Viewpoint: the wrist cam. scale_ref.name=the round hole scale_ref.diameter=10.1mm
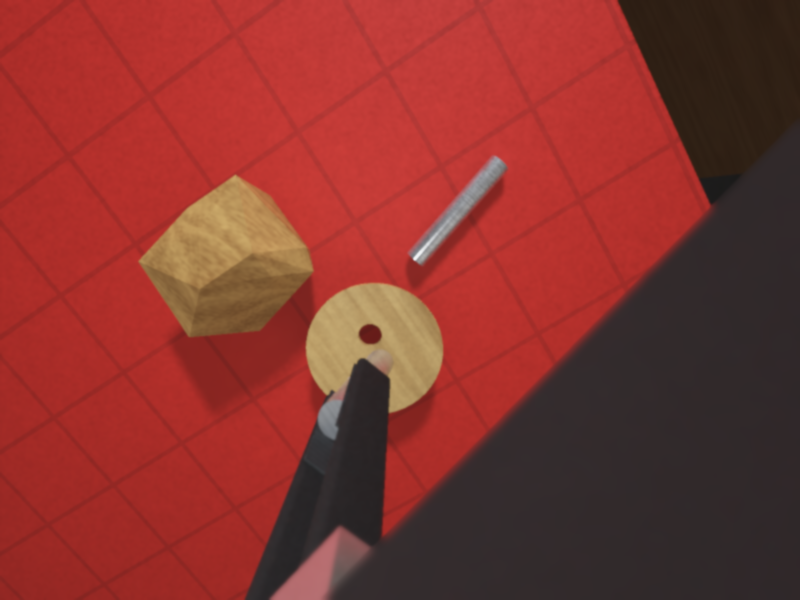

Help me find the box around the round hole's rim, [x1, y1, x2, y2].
[358, 323, 381, 346]
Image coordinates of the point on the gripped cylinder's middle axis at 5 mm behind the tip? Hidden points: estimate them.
(377, 365)
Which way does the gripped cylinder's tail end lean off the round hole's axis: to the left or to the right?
Left
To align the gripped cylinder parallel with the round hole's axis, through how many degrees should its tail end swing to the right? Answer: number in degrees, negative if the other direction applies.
9
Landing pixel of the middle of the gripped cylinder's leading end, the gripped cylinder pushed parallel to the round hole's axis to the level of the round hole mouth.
(383, 336)
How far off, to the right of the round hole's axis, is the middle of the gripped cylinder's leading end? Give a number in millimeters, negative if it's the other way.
5.8
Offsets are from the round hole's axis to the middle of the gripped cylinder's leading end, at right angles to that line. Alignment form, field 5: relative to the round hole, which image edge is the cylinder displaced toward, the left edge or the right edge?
Right edge
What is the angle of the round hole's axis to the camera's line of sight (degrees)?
18°
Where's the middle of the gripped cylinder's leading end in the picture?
(380, 362)
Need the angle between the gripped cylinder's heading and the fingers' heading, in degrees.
10°
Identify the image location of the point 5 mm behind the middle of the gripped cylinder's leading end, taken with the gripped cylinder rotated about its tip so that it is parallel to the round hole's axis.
(379, 367)
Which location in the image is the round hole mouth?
(370, 335)
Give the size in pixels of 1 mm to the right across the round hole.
2.3
